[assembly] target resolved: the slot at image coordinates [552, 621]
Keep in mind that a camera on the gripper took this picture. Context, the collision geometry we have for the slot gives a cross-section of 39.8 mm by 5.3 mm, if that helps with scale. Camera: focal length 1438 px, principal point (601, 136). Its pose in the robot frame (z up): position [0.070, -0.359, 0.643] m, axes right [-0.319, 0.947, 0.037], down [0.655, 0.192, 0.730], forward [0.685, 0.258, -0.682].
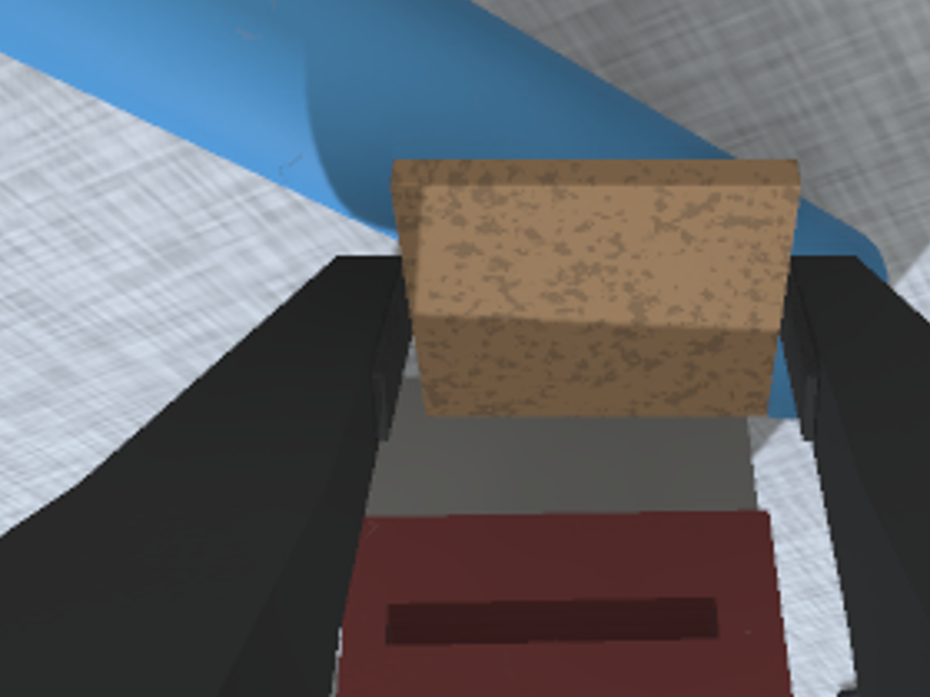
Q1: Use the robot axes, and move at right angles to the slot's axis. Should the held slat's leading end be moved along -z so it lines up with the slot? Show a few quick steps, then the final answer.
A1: Move right ≈ -4.0 mm, along [-0.29, 0.96, 0.06]
Move farther from the camera ≈ -12.8 mm, along [-0.02, 0.06, -1.00]
z: -4.0 × 0.06 + -12.8 × -1.0 = 12.6 mm
Answer: No

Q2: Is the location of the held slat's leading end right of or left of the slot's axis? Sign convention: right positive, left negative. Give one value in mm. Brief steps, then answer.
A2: Leading end at (596, 405), slot at (552, 621)
Gap along the axis ≈ 27.7 mm
Pushed straight in, it lands at (589, 525)
Its miss has a component of 32.4 px right
Scale that way ≈ 8.12 px/mm
Offset = 32.4 / 8.12 = 4.0 mm
Answer: +4.0

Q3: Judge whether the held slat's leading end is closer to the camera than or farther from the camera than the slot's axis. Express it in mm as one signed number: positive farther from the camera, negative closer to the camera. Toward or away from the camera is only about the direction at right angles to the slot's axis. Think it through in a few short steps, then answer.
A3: Leading end at (596, 405), slot at (552, 621)
Gap along the axis ≈ 27.7 mm
Pushed straight in, it lands at (589, 525)
Its miss has a component of 97.4 px farther from the camera
Scale that way ≈ 7.61 px/mm
Offset = 97.4 / 7.61 = 12.8 mm
Answer: +12.8

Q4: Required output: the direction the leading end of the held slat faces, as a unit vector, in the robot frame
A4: [0.95, 0.32, 0.02]

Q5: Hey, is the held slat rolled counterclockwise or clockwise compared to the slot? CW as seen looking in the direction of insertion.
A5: Clockwise

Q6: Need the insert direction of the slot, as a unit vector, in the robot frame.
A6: [0.96, 0.29, 0.00]

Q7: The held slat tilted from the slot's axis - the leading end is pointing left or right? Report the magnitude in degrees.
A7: 2° right

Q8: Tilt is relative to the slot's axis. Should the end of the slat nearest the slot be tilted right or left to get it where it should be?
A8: left

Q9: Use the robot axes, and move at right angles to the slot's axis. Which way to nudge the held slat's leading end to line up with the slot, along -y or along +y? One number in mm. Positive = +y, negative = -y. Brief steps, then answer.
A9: Move right ≈ -4.0 mm, along [-0.29, 0.96, 0.06]
Move farther from the camera ≈ -12.8 mm, along [-0.02, 0.06, -1.00]
y: -4.0 × 0.96 + -12.8 × 0.06 = -4.6 mm
Answer: -4.6
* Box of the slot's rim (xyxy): [384, 597, 719, 646]
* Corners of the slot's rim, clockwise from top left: (387, 603), (715, 597), (719, 638), (384, 646)
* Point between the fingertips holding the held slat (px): (596, 280)
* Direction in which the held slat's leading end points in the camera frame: [0.00, 0.69, 0.72]
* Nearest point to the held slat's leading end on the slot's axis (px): (555, 507)
